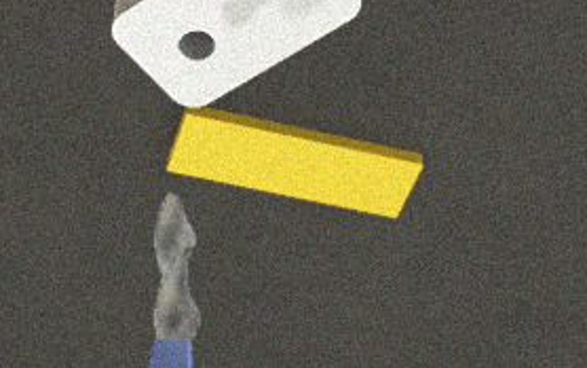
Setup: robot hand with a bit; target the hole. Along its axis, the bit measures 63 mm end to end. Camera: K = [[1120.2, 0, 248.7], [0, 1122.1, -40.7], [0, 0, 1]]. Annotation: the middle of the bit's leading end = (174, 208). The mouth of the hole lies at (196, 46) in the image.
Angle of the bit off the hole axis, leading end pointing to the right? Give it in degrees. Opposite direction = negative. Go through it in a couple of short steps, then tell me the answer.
Leading end at (174, 208)
20 mm back along its center line: (177, 294)
If it were straight, that would be at (169, 305)
The difference has a component of 6.7 px to the right
At about 6.66 px/mm, that's 6.7 / 6.66 = 1.0 mm
Its back end leans asin(1.0 / 20) = 3° that way, so its leading end points to the left
Final answer: -3

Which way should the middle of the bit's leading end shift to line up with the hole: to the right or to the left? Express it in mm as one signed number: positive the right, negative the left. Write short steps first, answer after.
Leading end at (174, 208), hole at (196, 46)
Gap along the axis ≈ 44.6 mm
Pushed straight in, it lands at (182, 46)
Its miss has a component of 14.0 px to the left
Scale that way ≈ 5.02 px/mm
Offset = 14.0 / 5.02 = 2.8 mm
Final answer: 2.8

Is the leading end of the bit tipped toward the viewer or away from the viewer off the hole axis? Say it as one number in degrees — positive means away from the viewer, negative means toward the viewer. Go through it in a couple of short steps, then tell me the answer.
If it were straight, the bit would be seen about 45° from end-on
It's seen about 39° from end-on
Its back end leans 45 - 39 = 6° toward the viewer, so its leading end points away from the viewer
Final answer: 6

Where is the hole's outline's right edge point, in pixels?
(215, 47)

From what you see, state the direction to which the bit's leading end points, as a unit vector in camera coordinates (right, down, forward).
[-0.08, -0.44, 0.89]

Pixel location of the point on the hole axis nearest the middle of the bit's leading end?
(191, 208)
